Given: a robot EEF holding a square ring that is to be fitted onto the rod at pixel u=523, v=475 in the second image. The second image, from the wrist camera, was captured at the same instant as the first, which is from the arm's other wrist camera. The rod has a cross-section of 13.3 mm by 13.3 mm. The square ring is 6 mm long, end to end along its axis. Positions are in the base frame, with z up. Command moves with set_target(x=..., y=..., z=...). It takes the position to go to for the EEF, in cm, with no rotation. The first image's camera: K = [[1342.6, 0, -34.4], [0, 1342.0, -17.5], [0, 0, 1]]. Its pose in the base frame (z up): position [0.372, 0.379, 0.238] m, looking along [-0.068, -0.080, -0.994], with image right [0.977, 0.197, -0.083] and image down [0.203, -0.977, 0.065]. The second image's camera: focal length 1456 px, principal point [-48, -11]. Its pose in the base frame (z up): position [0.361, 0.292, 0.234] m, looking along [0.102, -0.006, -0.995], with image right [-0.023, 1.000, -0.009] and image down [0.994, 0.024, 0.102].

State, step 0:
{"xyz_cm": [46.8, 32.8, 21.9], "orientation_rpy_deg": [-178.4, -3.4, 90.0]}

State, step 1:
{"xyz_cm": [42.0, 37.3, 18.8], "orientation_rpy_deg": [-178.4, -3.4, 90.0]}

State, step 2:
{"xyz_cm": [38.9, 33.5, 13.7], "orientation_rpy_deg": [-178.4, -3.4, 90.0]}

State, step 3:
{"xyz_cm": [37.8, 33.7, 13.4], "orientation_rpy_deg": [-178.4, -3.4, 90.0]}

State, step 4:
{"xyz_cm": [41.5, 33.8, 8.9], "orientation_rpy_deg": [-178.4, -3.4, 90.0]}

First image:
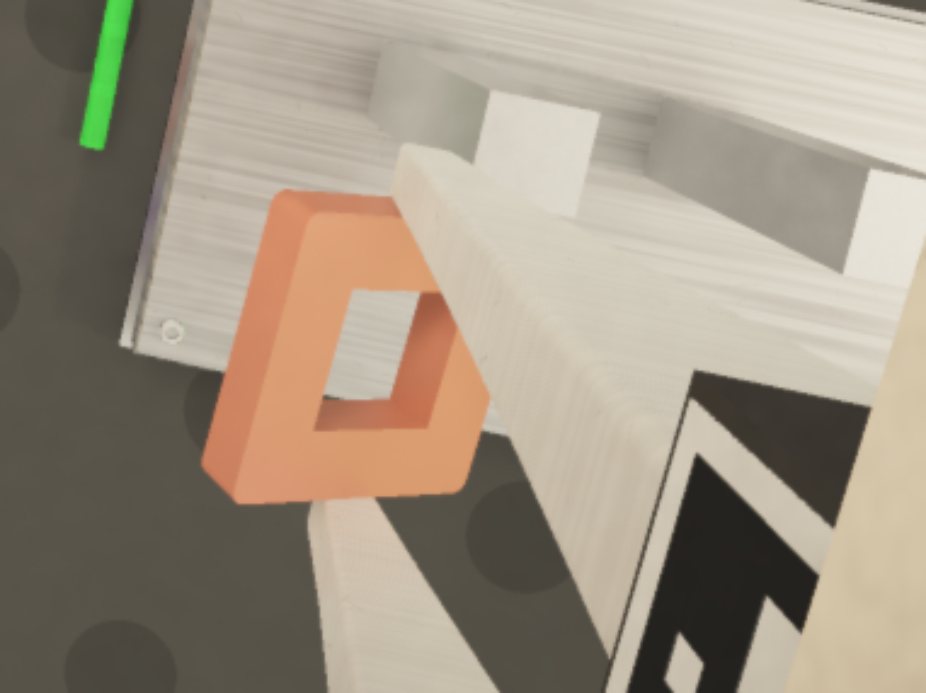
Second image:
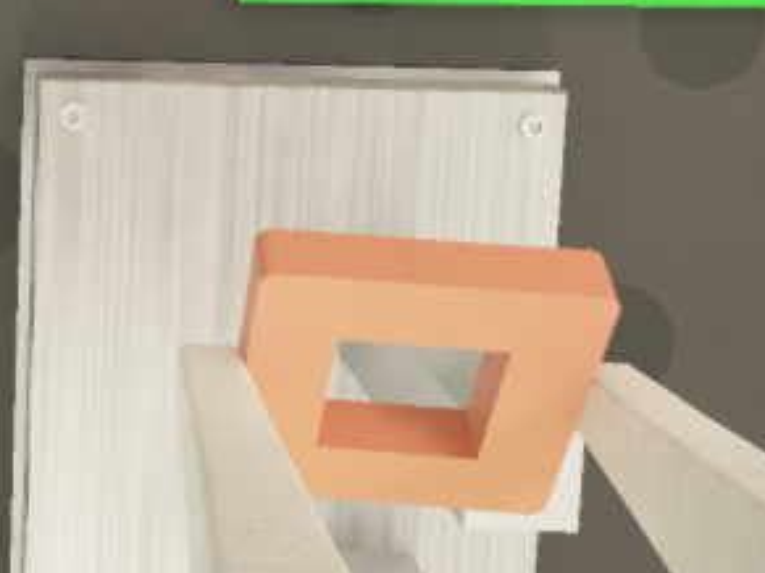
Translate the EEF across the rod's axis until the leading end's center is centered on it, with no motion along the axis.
set_target(x=43.6, y=35.9, z=8.9)
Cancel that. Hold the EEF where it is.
set_target(x=41.5, y=33.8, z=8.9)
